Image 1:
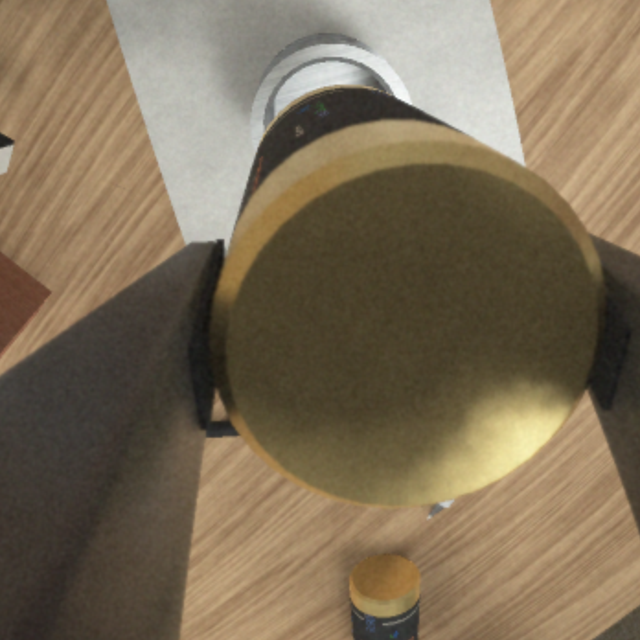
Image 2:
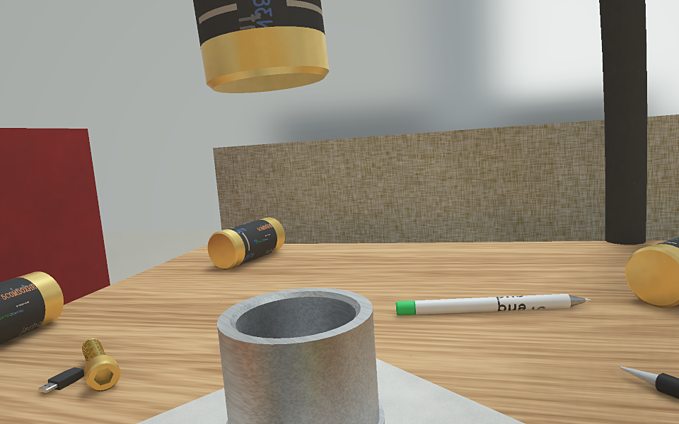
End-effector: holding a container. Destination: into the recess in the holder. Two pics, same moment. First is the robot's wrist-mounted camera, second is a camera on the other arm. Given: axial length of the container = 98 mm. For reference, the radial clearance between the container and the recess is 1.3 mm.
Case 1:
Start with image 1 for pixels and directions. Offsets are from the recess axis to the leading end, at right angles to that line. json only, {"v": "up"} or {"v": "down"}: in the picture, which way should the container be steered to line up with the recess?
{"v": "down"}
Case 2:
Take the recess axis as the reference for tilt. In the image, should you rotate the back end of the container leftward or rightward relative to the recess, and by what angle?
Leftward, 1.7°
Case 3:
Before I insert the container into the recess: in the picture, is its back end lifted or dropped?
Lifted
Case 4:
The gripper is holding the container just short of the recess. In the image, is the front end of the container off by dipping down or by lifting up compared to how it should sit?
down
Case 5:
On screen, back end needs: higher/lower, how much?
Lower, 2.6°
